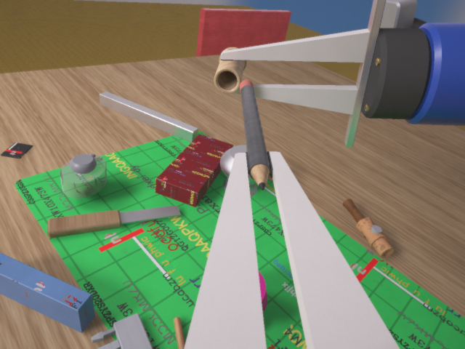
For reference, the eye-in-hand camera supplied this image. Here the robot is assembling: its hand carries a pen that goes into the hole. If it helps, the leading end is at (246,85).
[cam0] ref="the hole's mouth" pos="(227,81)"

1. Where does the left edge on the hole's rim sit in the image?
(217,79)
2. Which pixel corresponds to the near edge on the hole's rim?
(229,72)
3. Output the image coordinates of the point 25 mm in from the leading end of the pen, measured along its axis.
(248,99)
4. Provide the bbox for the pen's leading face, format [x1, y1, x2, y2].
[241, 80, 251, 90]
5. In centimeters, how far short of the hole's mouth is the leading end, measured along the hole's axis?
1.45 cm
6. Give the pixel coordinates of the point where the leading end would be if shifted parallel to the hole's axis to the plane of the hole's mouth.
(247,77)
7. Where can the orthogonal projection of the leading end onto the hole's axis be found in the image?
(224,89)
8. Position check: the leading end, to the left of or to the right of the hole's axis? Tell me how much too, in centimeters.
1.38 cm right
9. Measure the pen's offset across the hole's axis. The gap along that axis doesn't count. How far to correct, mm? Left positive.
13.8 mm
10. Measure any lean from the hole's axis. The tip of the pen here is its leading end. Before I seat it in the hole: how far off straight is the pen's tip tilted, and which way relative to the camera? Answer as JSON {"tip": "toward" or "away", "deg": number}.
{"tip": "away", "deg": 6.2}
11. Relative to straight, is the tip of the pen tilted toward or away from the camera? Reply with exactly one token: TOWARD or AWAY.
AWAY
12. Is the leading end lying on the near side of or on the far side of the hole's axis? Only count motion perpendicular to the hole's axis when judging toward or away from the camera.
Near side
